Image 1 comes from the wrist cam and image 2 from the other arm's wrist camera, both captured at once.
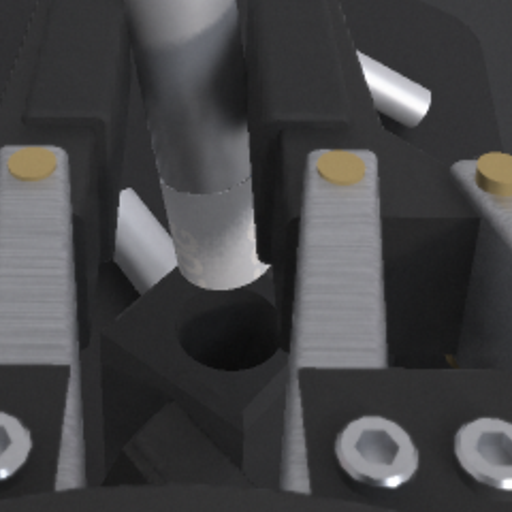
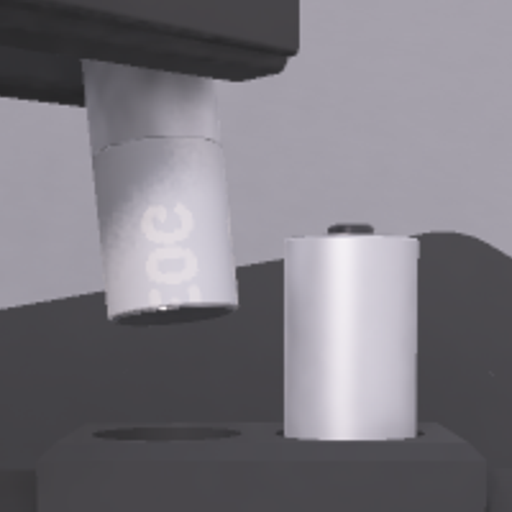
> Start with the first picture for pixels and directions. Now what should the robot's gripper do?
Swing the grasped part's back end 9.4 deg to the right, pivoting on its tip. Shift the grasped part 1 mm to the right and 2 mm toward the viewer. Then slide it straight in.
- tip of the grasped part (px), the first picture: (225, 255)
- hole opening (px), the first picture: (229, 326)
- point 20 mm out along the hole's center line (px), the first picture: (233, 225)
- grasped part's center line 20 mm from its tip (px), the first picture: (206, 147)
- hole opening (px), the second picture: (166, 433)
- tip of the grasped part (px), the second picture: (174, 316)
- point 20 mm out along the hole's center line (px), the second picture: (164, 247)
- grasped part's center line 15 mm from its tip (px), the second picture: (159, 179)
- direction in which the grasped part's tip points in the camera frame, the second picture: [0.10, 0.99, 0.01]
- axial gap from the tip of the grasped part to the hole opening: 13 mm
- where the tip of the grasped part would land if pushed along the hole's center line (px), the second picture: (175, 432)
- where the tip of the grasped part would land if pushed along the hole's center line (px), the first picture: (223, 317)
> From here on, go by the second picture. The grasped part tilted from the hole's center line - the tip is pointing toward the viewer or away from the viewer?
toward
